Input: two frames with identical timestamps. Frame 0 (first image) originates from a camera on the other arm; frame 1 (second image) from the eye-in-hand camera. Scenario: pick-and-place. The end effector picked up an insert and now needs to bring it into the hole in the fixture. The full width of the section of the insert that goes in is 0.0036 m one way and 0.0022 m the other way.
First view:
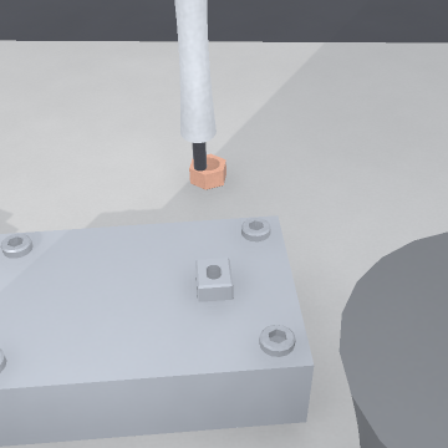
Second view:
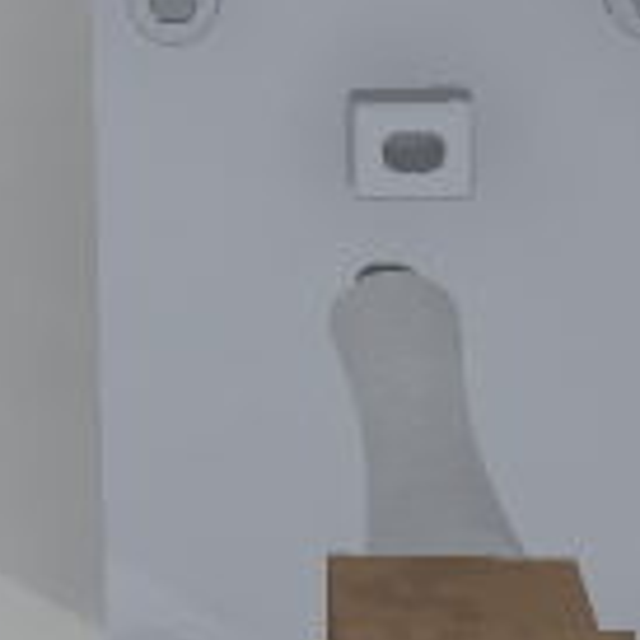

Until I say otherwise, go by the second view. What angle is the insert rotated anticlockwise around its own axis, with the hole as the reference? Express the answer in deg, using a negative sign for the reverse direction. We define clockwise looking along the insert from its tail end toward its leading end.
-1

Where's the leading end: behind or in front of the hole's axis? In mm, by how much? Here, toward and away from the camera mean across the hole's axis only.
behind, 0.5 mm

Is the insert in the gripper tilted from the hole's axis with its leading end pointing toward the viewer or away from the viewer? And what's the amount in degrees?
0°
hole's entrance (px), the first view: (213, 271)
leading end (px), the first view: (200, 165)
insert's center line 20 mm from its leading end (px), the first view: (193, 42)
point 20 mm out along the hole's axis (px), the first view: (209, 180)
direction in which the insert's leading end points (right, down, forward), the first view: [0.02, 0.70, 0.71]
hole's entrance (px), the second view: (414, 153)
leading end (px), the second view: (386, 282)
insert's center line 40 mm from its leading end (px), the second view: (459, 636)
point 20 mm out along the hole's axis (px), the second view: (443, 254)
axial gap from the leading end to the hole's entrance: 20.8 mm
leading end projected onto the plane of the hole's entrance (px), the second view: (364, 173)
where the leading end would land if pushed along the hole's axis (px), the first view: (205, 260)
